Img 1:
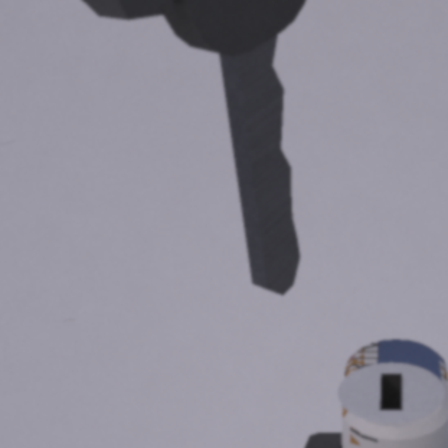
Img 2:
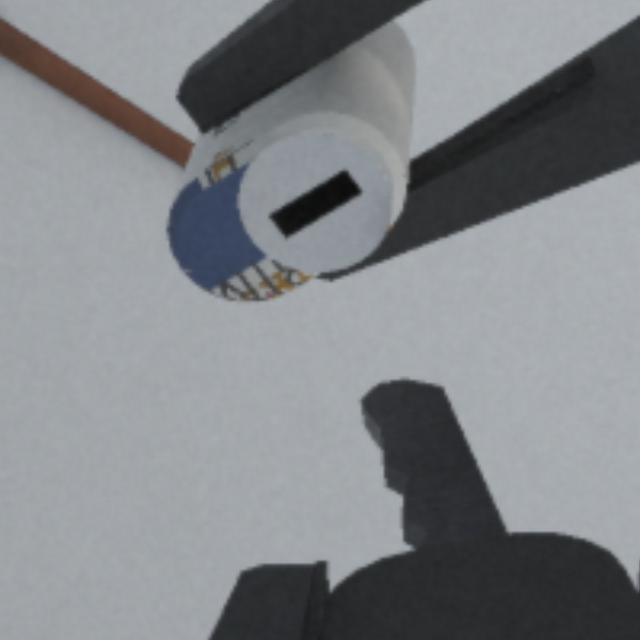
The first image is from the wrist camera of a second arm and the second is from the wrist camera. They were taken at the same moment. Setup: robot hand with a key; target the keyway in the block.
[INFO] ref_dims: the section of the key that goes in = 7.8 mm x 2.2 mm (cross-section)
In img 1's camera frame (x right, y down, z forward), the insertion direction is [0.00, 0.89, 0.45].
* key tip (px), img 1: (281, 287)
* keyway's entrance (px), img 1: (391, 391)
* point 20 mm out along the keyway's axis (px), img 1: (390, 250)
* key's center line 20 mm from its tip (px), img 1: (264, 139)
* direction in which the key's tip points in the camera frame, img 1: [0.00, 0.77, 0.64]
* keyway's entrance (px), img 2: (315, 204)
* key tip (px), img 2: (393, 392)
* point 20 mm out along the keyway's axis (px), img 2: (295, 304)
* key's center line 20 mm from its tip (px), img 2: (431, 494)
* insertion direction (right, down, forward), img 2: [0.00, -0.43, 0.90]
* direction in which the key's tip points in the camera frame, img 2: [-0.18, -0.31, 0.93]
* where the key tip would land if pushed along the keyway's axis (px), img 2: (399, 311)
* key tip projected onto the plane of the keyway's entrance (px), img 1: (288, 392)
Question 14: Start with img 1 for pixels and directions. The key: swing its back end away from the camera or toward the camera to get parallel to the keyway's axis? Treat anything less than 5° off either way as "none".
away
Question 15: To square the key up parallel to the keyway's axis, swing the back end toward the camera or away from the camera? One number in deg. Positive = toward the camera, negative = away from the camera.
-12.6
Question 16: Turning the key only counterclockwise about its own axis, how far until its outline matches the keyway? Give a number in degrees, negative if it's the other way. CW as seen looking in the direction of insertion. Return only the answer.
27.4
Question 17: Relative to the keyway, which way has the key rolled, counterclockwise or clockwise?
clockwise
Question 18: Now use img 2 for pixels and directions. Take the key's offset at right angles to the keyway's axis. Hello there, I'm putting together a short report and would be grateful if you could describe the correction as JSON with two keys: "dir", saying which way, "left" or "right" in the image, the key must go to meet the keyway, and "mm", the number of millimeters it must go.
{"dir": "left", "mm": 8.9}
